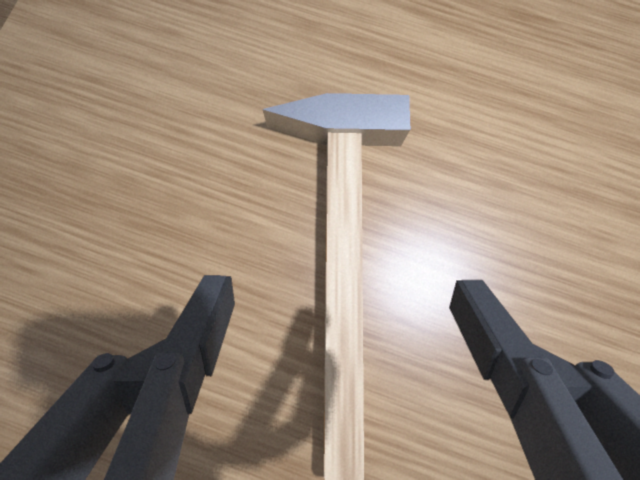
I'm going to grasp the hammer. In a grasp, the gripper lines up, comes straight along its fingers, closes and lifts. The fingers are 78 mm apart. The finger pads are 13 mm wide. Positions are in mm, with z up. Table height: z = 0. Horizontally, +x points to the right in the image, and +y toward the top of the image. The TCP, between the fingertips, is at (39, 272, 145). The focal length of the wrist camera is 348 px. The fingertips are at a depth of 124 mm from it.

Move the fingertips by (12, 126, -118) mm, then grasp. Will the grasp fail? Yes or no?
Yes

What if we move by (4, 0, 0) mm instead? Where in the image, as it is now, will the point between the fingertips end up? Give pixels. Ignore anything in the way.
(353, 291)

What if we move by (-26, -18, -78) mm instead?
(287, 328)
